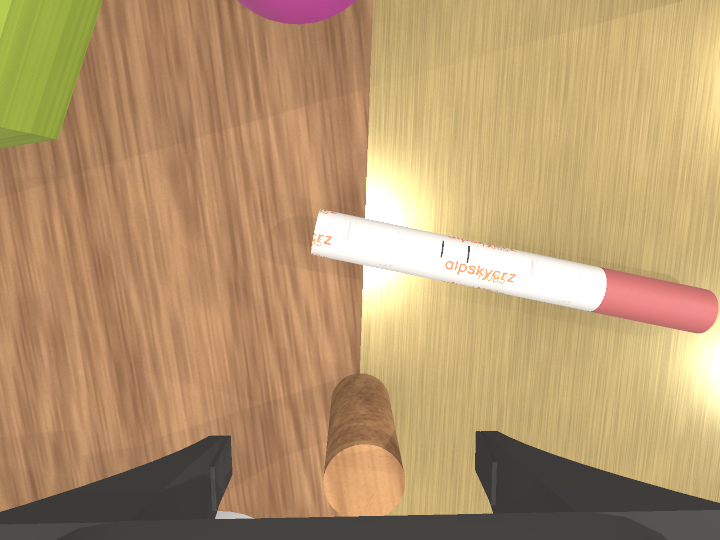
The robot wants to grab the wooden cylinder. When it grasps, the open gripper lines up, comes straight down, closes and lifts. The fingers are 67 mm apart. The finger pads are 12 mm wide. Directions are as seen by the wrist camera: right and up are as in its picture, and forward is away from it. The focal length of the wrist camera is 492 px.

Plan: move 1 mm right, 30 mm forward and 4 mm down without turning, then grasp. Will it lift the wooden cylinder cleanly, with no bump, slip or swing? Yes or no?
Yes

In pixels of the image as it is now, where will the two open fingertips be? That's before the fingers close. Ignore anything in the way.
(259, 432) and (458, 429)

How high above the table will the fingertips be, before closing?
22 mm

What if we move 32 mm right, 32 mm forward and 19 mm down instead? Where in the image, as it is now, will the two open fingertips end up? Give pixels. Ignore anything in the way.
(350, 475) and (546, 471)

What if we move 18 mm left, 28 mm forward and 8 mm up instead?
(198, 399) and (400, 395)

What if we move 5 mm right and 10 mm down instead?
(249, 492) and (492, 487)
